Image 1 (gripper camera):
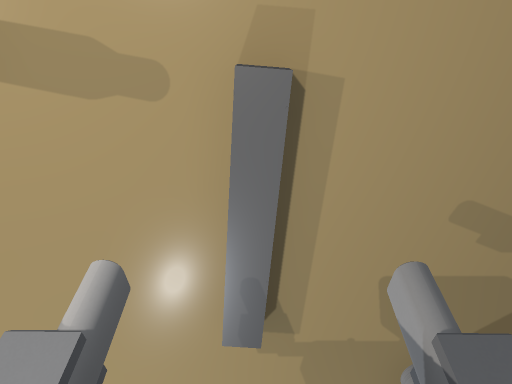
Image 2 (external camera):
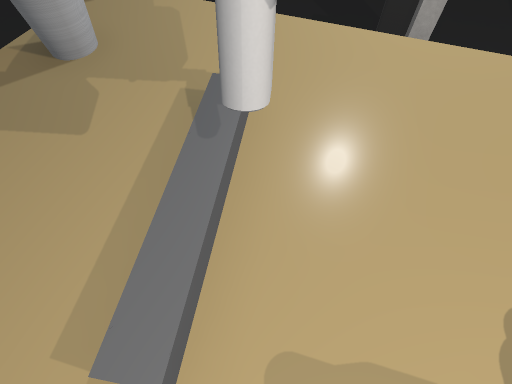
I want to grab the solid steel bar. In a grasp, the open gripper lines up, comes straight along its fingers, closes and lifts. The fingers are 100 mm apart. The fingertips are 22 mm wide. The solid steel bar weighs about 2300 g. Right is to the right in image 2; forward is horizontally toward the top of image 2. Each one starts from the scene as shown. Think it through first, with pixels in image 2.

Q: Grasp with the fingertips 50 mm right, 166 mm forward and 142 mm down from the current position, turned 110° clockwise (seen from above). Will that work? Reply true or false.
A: Open fingertips: (223, 133) and (269, 71)
Their height above the table: 15 mm
Way in: a finger hits the solid steel bar at (233, 130).
Answer: false

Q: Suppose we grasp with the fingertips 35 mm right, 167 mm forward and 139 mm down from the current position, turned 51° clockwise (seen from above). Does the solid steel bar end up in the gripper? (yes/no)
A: Open fingertips: (208, 70) and (262, 126)
Their height above the table: 19 mm
Way in: clear.
The fingers overlap it by 15 mm from their tips.
They meet a corner or a slope.
That's too steep for friction to hold.
Answer: no
